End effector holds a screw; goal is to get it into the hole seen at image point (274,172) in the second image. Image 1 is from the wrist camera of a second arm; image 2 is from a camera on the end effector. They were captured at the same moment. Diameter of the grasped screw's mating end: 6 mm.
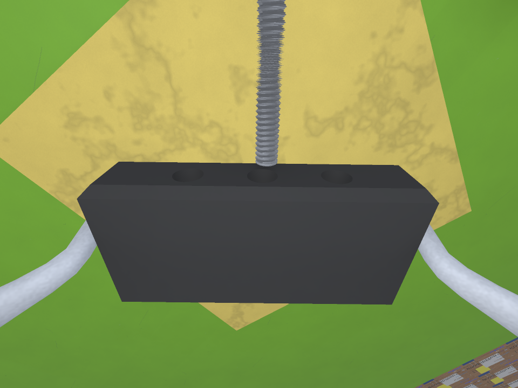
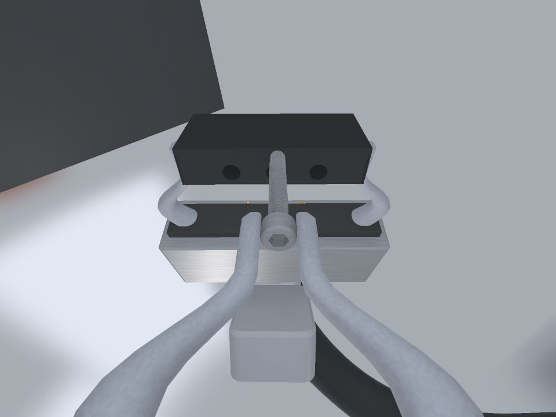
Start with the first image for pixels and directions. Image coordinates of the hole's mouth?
[262, 175]
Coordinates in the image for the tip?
[266, 162]
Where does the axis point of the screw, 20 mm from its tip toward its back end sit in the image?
[269, 78]
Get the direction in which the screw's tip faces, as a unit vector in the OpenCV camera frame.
[-0.02, 0.88, 0.48]
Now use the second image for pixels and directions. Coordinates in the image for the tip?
[277, 157]
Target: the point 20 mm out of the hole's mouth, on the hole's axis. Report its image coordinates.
[274, 204]
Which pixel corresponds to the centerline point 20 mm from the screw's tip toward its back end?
[277, 186]
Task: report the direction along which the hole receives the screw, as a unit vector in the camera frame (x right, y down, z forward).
[0.00, -0.66, 0.75]
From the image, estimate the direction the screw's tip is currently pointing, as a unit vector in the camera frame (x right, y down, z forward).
[-0.01, -0.63, 0.78]
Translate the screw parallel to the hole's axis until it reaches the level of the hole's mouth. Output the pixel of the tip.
[277, 156]
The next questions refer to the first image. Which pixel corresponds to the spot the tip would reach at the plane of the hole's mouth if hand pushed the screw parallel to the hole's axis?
[266, 163]
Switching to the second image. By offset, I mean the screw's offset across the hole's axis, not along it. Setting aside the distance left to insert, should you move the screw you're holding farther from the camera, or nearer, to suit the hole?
Farther
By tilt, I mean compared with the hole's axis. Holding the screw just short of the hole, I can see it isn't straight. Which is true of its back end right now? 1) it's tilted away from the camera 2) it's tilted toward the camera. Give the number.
2
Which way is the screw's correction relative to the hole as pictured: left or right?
Left
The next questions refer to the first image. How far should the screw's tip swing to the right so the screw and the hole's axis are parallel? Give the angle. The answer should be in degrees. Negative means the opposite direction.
0
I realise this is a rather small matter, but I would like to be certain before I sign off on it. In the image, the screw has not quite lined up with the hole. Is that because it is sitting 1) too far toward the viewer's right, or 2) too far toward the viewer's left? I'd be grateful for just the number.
1
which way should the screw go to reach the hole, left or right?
left
